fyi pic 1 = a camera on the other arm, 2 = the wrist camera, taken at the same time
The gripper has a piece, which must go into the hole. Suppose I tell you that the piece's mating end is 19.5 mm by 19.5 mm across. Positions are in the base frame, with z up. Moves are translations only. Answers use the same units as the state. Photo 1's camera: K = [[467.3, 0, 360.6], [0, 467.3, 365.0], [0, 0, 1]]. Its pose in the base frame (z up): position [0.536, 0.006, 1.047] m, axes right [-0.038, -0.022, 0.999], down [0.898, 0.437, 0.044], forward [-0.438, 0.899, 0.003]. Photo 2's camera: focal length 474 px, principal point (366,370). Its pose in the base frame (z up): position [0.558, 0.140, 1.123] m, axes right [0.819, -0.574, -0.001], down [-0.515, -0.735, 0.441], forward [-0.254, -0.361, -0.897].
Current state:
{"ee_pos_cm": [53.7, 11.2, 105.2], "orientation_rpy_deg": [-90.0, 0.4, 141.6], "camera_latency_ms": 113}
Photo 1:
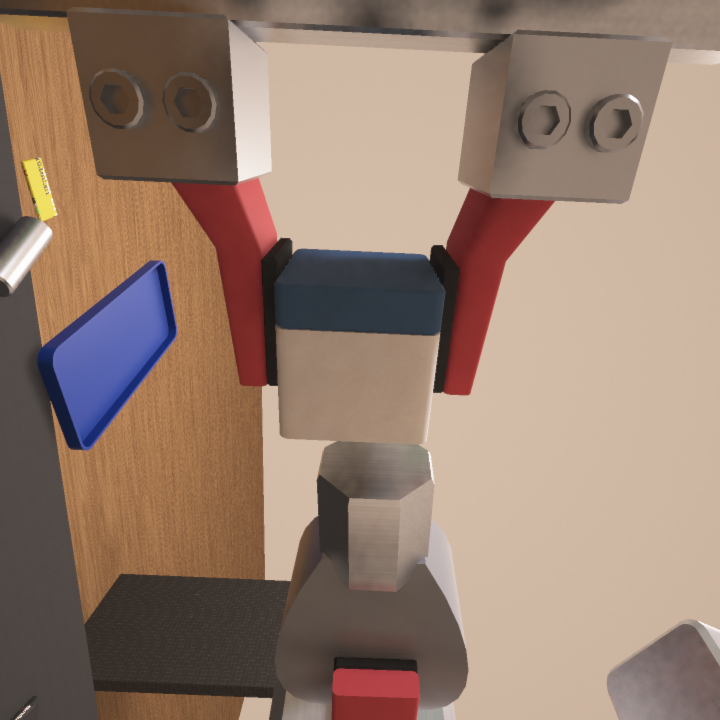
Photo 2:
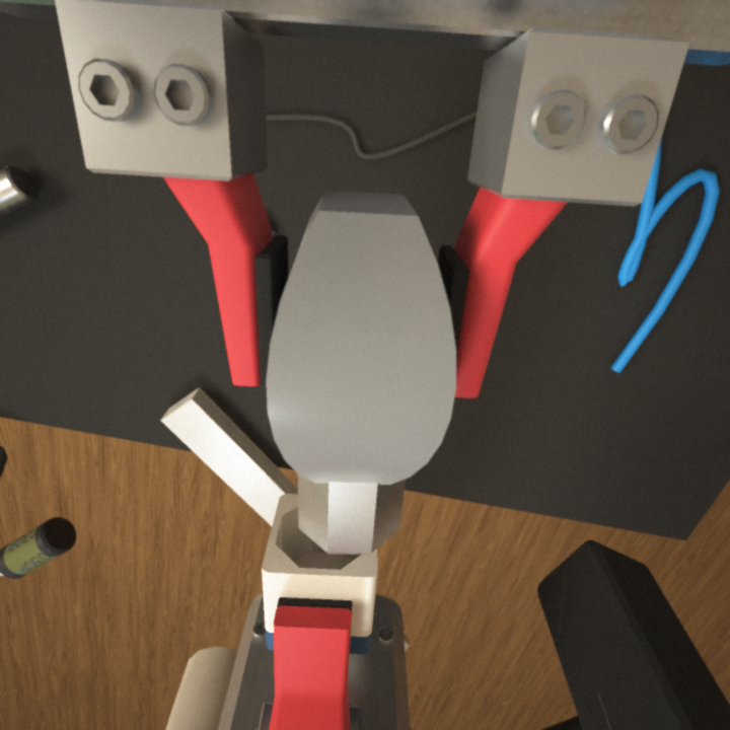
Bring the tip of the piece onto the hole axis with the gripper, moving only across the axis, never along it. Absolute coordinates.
[53.3, 11.5, 104.8]
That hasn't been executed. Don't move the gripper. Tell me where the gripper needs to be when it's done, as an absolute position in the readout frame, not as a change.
[53.7, 11.2, 105.2]
